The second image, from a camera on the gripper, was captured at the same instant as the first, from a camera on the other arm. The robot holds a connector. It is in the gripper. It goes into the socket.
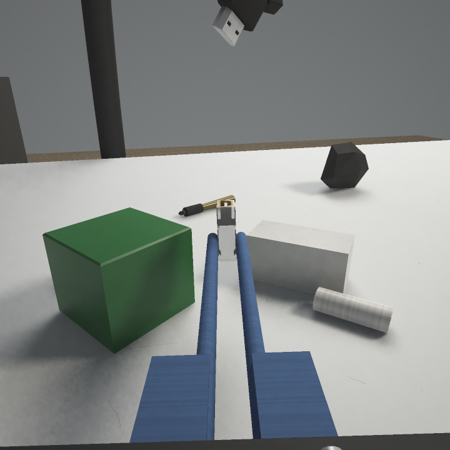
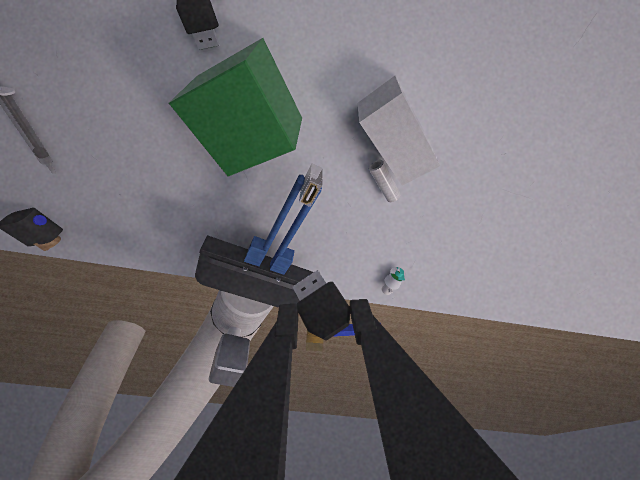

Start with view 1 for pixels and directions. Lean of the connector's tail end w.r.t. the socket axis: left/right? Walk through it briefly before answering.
Leading end at [224, 36]
10 mm back along its center line: [236, 14]
If it were straight, that would be at [224, 10]
The difference has a component of 12.2 px right
At about 2.33 px/mm, that's 12.2 / 2.33 = 5.2 mm
Its tail end leans asin(5.2 / 10) = 31° that way, so its leading end points left
Answer: Right
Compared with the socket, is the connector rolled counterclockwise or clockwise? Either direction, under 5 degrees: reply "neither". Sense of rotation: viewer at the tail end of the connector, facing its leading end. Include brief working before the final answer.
Across its leading end, its midline runs from [215, 26] to [233, 46]
Matched to the socket, that would run from [225, 31] to [224, 41]
So it's rolled about 42° clockwise
Answer: Clockwise
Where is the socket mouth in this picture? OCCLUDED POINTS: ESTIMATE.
[225, 203]
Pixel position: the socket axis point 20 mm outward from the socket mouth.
[224, 161]
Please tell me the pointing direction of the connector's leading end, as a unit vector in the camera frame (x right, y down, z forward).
[-0.49, 0.85, 0.17]
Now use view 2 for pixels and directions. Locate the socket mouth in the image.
[310, 194]
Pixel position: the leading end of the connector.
[306, 279]
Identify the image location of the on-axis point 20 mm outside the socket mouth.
[308, 211]
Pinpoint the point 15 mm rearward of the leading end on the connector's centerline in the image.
[321, 306]
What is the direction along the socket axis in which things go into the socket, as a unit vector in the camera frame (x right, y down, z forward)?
[0.02, -0.65, 0.76]
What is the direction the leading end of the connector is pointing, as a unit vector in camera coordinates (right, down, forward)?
[-0.48, -0.70, 0.54]
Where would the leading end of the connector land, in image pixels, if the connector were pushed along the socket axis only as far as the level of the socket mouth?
[312, 196]
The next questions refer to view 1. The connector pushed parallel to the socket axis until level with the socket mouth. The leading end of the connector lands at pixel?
[229, 203]
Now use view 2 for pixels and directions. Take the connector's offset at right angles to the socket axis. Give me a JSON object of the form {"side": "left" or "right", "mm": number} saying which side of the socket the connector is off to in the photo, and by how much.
{"side": "right", "mm": 1.7}
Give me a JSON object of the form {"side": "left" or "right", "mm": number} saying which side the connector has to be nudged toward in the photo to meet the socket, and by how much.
{"side": "left", "mm": 1.7}
